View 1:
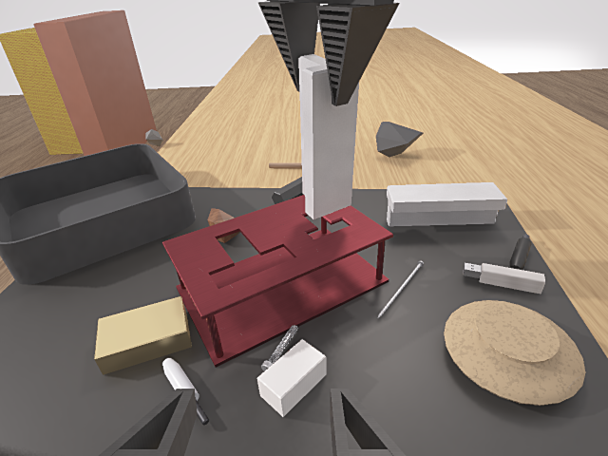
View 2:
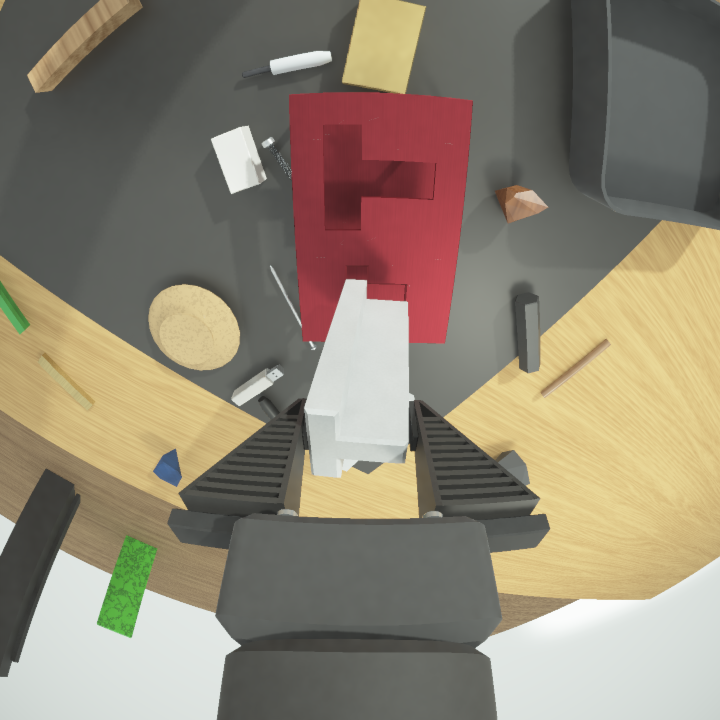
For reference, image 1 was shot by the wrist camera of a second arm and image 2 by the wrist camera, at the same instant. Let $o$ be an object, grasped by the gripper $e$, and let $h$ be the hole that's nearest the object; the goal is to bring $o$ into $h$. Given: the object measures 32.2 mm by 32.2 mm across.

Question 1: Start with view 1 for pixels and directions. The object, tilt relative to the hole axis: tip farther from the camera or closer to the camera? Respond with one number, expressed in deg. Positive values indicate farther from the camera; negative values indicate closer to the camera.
5
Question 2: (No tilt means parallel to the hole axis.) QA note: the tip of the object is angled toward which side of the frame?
Left
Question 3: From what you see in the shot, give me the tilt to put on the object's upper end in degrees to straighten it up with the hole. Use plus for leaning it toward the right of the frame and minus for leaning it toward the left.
-2°
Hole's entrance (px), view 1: (320, 221)
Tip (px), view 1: (320, 202)
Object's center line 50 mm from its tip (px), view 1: (320, 140)
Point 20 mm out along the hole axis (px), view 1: (320, 198)
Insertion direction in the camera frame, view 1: [0.05, 0.83, 0.55]
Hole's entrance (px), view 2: (376, 294)
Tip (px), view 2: (376, 308)
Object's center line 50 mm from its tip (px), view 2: (369, 362)
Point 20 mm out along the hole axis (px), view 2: (377, 311)
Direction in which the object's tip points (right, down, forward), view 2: [0.10, -0.57, 0.82]
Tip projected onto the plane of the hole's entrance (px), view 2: (375, 294)
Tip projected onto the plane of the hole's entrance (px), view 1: (320, 221)
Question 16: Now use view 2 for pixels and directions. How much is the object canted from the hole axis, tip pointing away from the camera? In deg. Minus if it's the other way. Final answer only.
2
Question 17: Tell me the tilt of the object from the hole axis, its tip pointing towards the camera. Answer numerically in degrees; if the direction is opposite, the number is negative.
-2
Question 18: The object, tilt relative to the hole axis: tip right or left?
Right
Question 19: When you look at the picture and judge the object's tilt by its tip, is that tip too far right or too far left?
The tip is too far right.
